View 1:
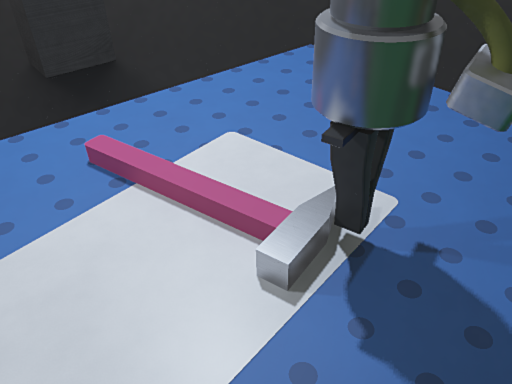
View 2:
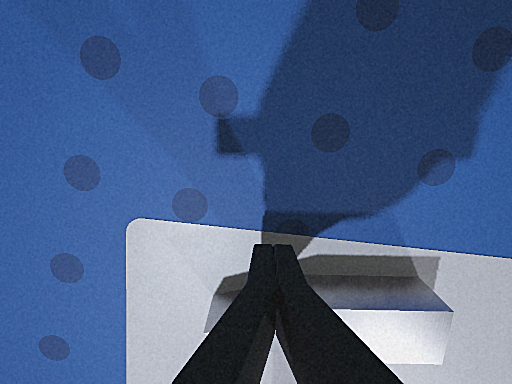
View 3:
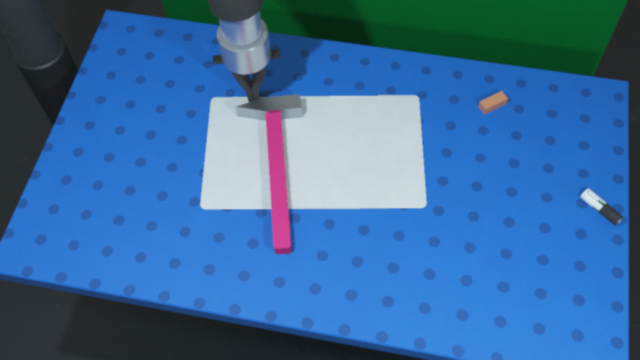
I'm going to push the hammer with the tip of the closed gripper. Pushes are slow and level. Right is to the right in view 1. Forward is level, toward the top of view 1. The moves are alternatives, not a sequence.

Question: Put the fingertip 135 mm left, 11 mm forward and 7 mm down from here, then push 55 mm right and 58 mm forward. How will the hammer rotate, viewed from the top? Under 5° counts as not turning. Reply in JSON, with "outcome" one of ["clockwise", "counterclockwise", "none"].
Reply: {"outcome": "clockwise"}

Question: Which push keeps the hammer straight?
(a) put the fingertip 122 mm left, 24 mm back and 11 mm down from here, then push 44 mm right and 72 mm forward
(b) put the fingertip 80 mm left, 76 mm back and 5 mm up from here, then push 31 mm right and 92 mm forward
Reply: (b)

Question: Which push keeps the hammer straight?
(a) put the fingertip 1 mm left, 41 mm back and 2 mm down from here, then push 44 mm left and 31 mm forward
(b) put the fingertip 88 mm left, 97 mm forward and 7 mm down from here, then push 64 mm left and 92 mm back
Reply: (a)

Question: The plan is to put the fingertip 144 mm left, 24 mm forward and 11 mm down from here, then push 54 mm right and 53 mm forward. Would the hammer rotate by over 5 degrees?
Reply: Yes
